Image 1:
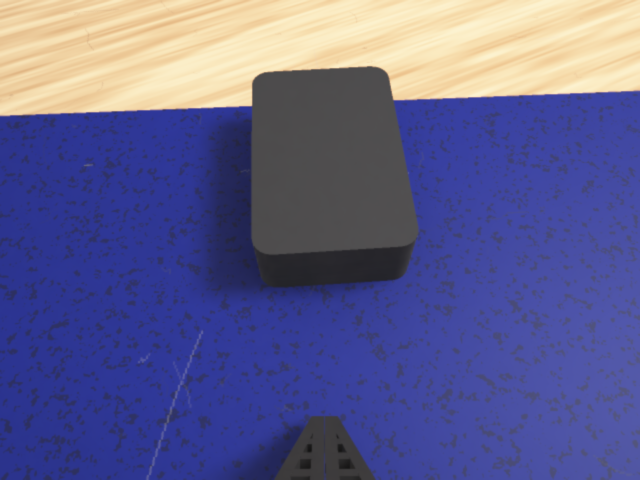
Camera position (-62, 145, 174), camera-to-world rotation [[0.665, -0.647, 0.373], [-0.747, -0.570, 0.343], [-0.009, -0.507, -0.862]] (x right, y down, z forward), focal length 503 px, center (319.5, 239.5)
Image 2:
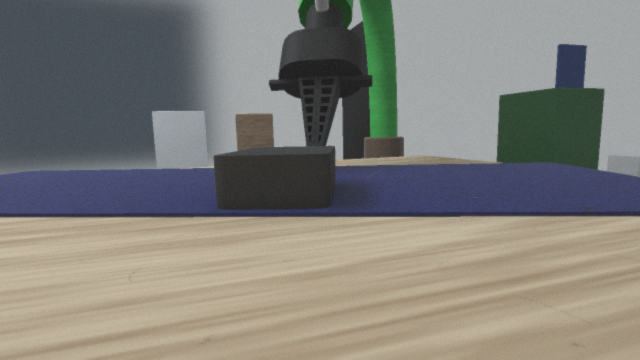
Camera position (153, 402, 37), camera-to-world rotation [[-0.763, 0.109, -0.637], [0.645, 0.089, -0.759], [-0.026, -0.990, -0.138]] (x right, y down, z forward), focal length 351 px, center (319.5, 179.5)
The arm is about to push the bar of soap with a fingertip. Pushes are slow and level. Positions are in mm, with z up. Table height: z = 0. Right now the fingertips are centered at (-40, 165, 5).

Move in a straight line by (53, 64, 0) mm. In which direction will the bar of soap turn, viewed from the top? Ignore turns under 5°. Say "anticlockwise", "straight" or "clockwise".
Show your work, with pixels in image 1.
The push goes from (324, 427) to (292, 213).
In image 1, it goes mostly up.
The center of mass is at (327, 170). Projected to the push's height, it's at (327, 182).
The push's line passes left of the center of mass.
Pushing up, left of the center of mass, turns it clockwise.
Answer: clockwise
